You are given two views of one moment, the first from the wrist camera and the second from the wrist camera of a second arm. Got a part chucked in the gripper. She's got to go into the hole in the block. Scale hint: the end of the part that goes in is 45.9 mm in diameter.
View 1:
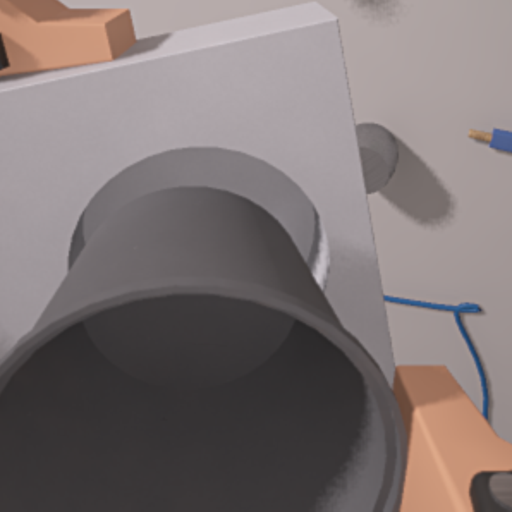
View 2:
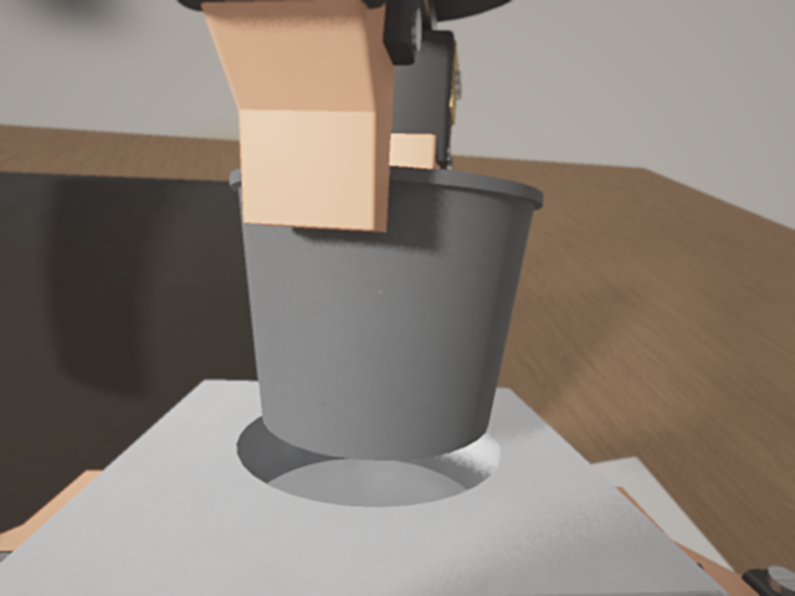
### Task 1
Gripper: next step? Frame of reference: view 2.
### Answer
It's lined up and straight, so slide it straight in.
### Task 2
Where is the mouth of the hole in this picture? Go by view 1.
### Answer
(200, 269)
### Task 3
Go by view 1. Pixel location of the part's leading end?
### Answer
(191, 292)
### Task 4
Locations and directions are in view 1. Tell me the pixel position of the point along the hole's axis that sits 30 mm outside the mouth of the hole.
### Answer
(201, 366)
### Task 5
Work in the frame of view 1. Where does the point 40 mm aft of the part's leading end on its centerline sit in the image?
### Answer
(187, 455)
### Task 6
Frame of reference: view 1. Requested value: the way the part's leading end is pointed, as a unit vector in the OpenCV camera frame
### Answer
[-0.07, -0.26, 0.96]
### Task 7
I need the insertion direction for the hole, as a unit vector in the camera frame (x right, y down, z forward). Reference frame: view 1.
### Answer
[-0.07, -0.26, 0.96]
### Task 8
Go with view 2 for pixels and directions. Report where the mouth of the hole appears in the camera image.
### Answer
(371, 435)
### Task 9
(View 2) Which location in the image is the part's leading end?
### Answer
(377, 410)
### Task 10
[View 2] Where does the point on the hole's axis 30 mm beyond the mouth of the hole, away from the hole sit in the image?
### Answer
(378, 296)
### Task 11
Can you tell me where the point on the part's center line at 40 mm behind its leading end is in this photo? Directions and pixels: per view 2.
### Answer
(387, 216)
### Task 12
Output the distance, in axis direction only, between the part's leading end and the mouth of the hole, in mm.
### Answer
7 mm
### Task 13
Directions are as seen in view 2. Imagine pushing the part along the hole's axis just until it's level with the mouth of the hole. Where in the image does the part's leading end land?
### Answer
(375, 440)
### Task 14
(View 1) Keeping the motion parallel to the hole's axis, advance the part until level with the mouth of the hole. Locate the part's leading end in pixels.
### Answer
(191, 274)
